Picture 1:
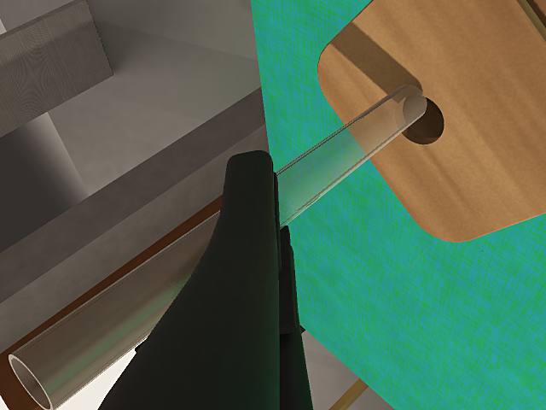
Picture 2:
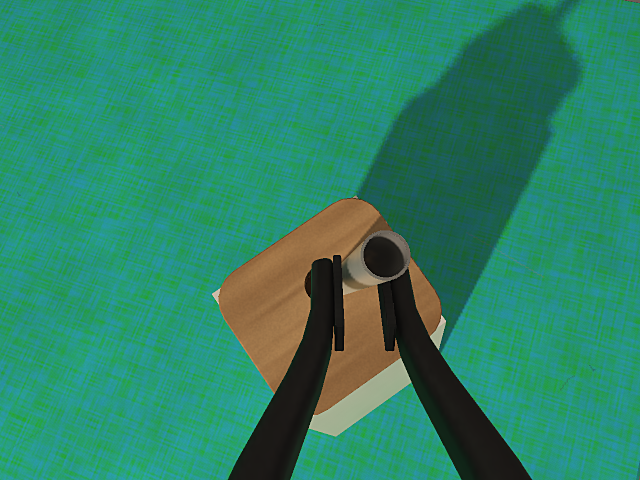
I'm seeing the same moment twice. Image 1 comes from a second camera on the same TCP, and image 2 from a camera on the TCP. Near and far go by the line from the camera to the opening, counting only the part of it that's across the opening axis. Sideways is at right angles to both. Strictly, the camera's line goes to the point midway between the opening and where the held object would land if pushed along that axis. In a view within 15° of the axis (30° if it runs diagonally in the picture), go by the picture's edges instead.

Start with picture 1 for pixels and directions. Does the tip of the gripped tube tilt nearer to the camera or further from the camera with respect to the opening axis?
Further

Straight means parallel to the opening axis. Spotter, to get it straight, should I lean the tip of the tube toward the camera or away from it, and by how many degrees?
Toward the camera, 3°

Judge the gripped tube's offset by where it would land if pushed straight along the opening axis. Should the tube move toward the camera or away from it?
away
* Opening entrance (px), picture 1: (418, 120)
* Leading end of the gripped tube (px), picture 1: (409, 102)
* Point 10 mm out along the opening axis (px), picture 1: (398, 137)
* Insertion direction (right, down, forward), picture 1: [0.63, -0.49, 0.60]
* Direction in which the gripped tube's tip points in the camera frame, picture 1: [0.62, -0.46, 0.64]
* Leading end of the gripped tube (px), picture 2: (341, 281)
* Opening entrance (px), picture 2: (324, 284)
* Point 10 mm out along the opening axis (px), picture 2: (324, 281)
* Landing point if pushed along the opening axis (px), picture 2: (341, 282)
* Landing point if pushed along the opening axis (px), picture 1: (415, 98)
